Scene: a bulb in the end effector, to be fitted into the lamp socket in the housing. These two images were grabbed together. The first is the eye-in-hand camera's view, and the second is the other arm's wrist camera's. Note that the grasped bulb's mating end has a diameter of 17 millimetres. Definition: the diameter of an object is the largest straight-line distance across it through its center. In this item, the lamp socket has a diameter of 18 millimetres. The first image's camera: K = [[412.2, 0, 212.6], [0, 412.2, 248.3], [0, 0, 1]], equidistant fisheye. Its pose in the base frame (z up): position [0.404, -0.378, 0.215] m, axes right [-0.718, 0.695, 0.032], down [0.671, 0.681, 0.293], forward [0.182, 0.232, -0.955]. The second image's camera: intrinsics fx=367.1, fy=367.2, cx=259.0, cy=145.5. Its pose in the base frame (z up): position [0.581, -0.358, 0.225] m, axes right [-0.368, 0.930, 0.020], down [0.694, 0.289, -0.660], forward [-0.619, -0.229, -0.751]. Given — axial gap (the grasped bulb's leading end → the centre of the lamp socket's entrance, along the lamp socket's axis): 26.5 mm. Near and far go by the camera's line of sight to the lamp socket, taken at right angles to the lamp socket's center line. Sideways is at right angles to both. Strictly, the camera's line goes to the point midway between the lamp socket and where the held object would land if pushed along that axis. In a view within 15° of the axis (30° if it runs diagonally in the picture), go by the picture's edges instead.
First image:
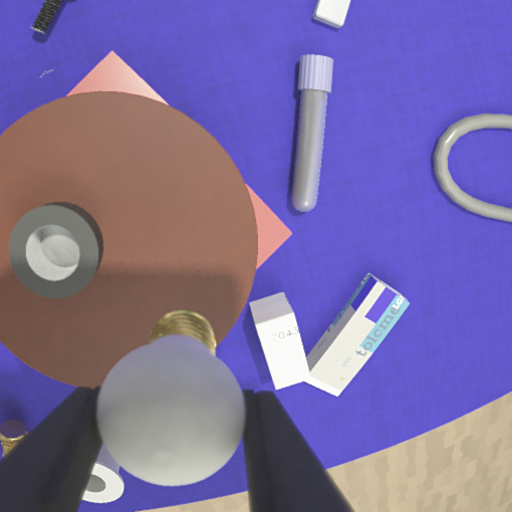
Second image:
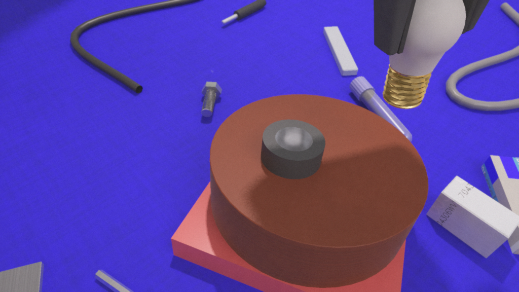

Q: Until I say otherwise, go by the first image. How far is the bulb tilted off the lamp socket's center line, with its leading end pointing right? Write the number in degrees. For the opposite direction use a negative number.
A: 7

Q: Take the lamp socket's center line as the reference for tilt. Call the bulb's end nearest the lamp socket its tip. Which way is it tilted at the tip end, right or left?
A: right
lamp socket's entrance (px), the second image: [294, 138]
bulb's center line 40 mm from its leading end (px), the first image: [168, 429]
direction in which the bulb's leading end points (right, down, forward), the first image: [0.00, -0.20, 0.98]

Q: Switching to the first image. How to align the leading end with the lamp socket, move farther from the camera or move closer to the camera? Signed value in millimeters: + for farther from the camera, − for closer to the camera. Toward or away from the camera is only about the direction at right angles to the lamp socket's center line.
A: -1.3

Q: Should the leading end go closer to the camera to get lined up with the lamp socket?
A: yes
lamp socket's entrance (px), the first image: [52, 253]
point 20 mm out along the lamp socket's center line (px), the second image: [299, 104]
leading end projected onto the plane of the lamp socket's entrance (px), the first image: [178, 304]

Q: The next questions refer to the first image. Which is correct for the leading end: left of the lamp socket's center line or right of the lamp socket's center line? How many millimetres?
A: right, 43.7 mm

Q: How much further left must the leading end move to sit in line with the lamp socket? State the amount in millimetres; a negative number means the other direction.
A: 43.7
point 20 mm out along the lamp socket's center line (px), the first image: [34, 268]
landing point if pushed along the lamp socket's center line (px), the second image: [384, 143]
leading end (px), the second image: [402, 97]
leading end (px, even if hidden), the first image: [183, 338]
